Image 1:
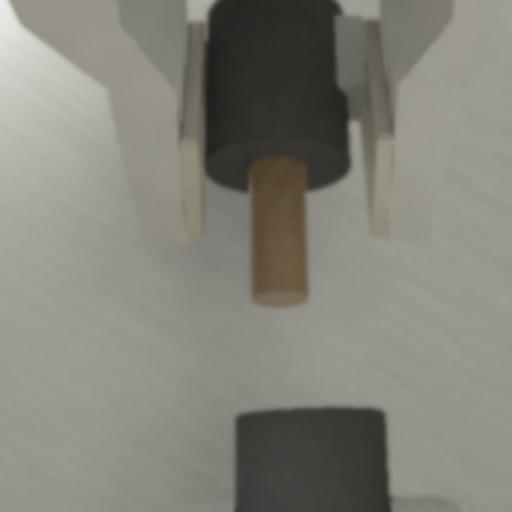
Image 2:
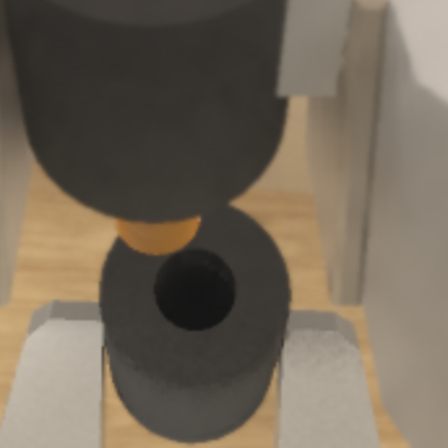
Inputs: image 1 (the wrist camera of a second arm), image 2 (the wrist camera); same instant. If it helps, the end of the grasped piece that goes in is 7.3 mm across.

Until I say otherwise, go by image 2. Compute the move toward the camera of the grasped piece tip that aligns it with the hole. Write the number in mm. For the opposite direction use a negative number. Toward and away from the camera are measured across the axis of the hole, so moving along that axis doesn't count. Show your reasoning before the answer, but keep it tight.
Image 2: tip at (156, 215), hole at (195, 288)
Image 1: tip at (279, 299), hole at (310, 413)
Let g be the gap along the axis, d the offset away from image 2's camera, and s the offset to the right in image 2
s ≈ -3.4 mm
In image 2 it looks 5.5 mm out along the axis: 0.29 g + 0.95 d + 0.05 s = 5.5
In image 1 it looks 13.3 mm out along the axis: 1.0 g - 0.07 d = 13.3
Solving: g = 13.4 mm, d = 1.9 mm
So: 1.9
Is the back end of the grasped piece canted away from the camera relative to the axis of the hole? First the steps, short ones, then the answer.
If it were straight, the grasped piece would be seen about 20° from end-on
It's seen about 27° from end-on
Its back end leans 27 - 20 = 7° away from the camera, so its tip points toward the camera
So: yes
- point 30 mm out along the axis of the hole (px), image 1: (304, 164)
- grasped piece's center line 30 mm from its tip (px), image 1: (276, 80)
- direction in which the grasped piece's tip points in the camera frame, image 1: [0.04, 0.87, -0.48]
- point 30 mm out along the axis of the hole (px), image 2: (202, 158)
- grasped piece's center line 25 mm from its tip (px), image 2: (154, 39)
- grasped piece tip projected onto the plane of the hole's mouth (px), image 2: (158, 268)
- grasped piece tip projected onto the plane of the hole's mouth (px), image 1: (281, 415)
